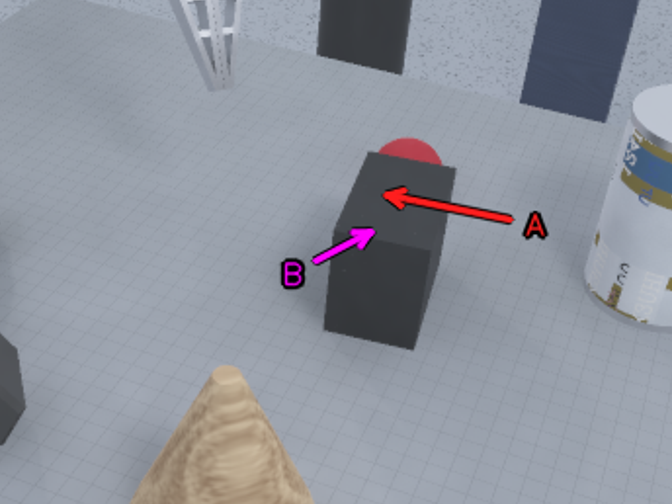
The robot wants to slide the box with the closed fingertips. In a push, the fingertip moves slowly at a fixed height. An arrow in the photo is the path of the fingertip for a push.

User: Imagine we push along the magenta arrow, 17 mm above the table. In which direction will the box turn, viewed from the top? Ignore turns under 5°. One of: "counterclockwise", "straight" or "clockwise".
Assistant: clockwise
